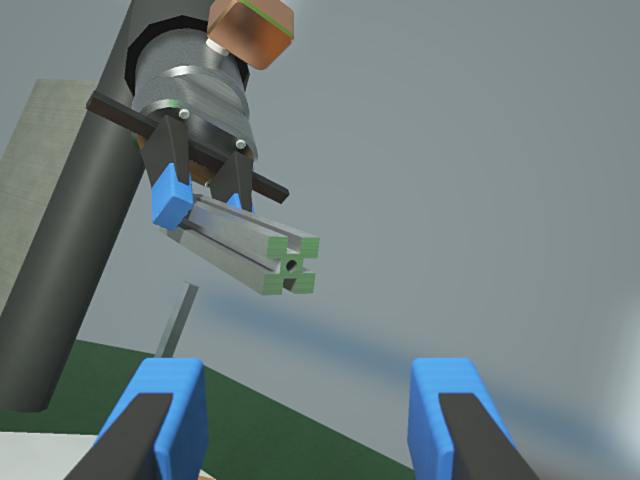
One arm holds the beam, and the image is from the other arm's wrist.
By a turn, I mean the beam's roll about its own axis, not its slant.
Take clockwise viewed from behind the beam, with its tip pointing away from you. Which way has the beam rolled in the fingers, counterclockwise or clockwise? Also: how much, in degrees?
Clockwise, 19.8°

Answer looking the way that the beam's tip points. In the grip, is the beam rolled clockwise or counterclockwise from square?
Clockwise

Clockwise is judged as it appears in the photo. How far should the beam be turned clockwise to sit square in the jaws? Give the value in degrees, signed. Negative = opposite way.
19.8

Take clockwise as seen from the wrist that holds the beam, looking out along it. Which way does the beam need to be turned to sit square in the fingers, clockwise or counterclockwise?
Counterclockwise
